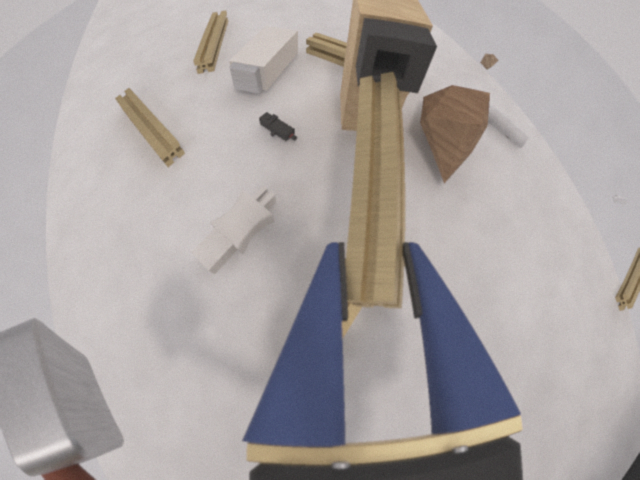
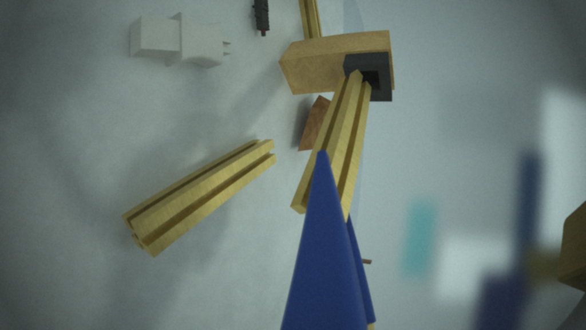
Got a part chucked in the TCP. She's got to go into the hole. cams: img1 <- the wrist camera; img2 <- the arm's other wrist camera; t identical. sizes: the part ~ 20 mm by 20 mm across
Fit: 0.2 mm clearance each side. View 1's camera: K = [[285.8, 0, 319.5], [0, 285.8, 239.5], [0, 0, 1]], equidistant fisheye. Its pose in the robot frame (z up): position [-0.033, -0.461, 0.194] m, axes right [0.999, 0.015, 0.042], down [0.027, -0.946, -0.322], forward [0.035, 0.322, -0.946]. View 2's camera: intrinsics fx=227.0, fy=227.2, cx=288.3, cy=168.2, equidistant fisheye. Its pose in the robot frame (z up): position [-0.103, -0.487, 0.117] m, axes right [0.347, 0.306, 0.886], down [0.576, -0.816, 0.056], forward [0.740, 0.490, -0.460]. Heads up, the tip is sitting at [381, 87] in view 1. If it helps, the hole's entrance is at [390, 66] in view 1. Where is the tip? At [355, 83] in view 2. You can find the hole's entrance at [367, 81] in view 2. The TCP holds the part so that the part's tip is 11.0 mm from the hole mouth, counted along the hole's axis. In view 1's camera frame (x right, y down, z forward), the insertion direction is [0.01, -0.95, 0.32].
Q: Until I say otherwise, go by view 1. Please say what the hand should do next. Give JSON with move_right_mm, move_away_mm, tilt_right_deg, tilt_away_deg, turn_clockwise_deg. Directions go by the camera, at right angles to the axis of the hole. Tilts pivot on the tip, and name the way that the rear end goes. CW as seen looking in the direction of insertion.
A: {"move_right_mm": 8.4, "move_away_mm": -6.9, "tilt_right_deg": 6, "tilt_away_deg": 3, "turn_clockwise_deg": 28}
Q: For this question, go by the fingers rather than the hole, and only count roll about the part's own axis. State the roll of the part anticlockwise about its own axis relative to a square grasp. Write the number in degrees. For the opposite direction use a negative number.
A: 25.2
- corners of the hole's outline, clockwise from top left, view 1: [377, 50], [411, 55], [402, 80], [371, 76]
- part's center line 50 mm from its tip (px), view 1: [381, 150]
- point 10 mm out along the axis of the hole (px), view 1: [393, 75]
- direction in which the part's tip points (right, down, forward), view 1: [0.12, -0.94, 0.33]
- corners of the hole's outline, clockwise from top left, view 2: [354, 72], [377, 71], [380, 90], [358, 90]
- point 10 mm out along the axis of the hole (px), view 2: [367, 87]
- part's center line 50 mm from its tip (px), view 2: [346, 118]
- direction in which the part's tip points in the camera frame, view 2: [0.34, -0.75, 0.57]
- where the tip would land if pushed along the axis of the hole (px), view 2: [356, 76]
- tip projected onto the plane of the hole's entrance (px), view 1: [379, 76]
